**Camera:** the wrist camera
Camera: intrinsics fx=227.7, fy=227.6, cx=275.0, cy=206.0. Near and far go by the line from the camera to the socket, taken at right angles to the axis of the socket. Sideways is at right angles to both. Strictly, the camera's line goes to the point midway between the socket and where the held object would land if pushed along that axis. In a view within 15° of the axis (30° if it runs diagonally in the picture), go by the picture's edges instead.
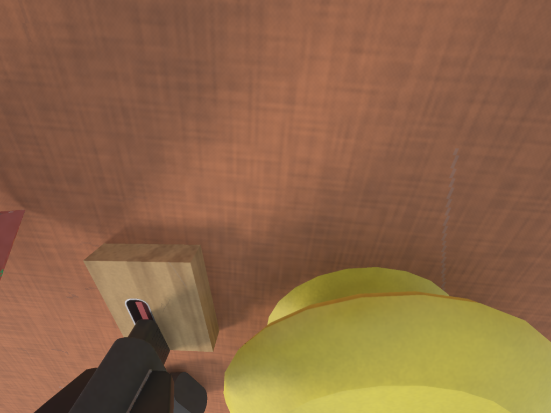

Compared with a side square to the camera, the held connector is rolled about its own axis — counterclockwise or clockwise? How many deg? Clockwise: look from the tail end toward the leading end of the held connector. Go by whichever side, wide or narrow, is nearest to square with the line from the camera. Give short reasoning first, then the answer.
Across its leading end, its midline runs from (145, 336) to (164, 337)
Square to the camera, that would run from (145, 333) to (164, 339)
So it's rolled about 31° counterclockwise
=> counterclockwise, 31°
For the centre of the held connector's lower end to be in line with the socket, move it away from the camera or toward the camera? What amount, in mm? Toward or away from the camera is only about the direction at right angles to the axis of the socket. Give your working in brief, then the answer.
Leading end at (154, 336), socket at (144, 321)
Gap along the axis ≈ 0.7 mm
Pushed straight in, it lands at (155, 334)
Its miss has a component of 7.9 px away from the camera
Scale that way ≈ 1.85 px/mm
Offset = 7.9 / 1.85 = 4.3 mm
=> toward, 4.3 mm
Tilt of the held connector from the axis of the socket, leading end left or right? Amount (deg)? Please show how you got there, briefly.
Leading end at (154, 336)
10 mm back along its center line: (137, 371)
If it were straight, that would be at (136, 370)
The difference has a component of 1.2 px right
At about 3.57 px/mm, that's 1.2 / 3.57 = 0.3 mm
Its tail end leans asin(0.3 / 10) = 2° that way, so its leading end points left
=> left, 2°
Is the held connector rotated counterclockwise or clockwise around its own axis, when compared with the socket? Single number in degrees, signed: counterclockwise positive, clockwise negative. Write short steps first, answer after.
Across its leading end, its midline runs from (145, 336) to (164, 337)
Matched to the socket, that would run from (145, 336) to (164, 337)
So it's rolled about 0°
=> 0
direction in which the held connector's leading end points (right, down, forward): [0.06, -0.51, 0.86]
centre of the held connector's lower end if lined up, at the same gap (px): (142, 323)
